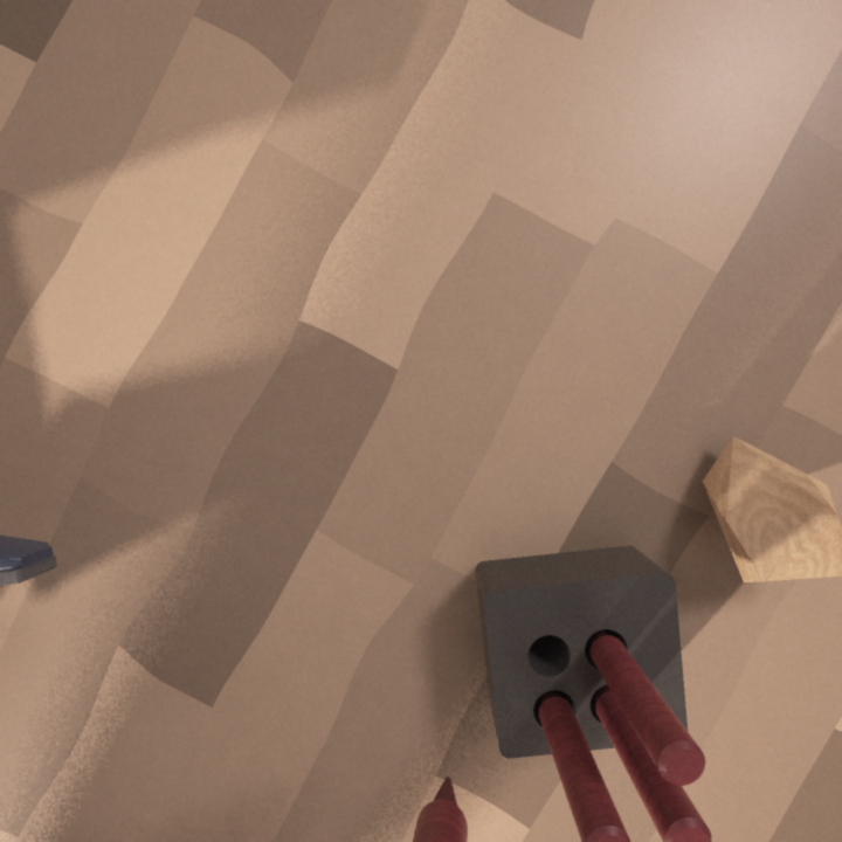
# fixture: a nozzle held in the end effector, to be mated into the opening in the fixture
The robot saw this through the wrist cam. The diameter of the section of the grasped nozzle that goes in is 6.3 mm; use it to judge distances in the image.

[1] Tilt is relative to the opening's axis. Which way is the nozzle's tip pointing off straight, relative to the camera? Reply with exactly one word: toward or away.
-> away

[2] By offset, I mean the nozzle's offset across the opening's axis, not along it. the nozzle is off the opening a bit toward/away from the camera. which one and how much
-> away, 3.8 mm

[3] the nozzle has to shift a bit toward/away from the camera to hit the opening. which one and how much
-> toward, 3.8 mm

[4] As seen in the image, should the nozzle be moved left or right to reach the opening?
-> Right
